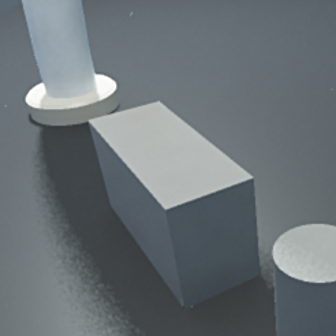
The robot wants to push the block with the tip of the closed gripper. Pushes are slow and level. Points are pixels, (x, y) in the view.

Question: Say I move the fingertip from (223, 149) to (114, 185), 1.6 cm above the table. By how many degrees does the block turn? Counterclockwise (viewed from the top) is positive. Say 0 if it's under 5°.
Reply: 38
